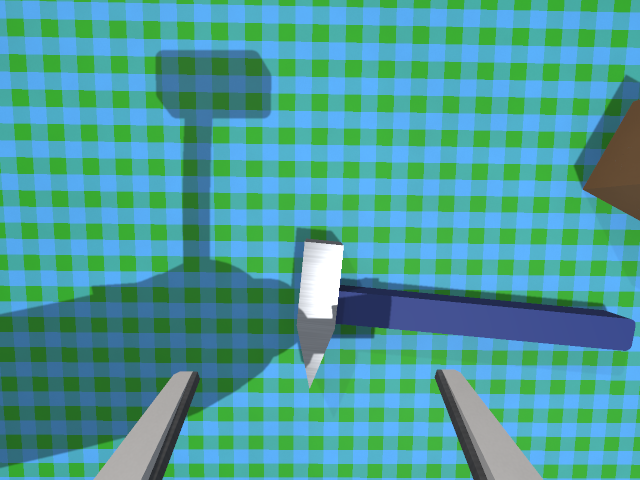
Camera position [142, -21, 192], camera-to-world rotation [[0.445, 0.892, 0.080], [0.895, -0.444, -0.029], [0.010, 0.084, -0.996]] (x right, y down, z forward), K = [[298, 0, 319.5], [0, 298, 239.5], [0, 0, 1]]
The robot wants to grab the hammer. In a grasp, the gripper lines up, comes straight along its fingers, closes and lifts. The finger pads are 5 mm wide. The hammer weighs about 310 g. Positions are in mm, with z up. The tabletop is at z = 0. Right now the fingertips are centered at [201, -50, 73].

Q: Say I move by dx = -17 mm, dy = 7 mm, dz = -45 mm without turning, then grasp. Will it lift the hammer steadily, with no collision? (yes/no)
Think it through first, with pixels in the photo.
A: Open fingertips: [227, 300] and [402, 299]
Their height above the table: 29 mm
Way in: clear.
Between the pads: nothing. They close 6 mm short of it.
Answer: no

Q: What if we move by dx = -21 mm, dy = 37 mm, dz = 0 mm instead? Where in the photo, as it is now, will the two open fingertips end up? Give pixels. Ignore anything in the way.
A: [253, 290] and [494, 289]

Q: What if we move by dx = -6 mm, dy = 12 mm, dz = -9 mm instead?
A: [226, 340] and [447, 339]
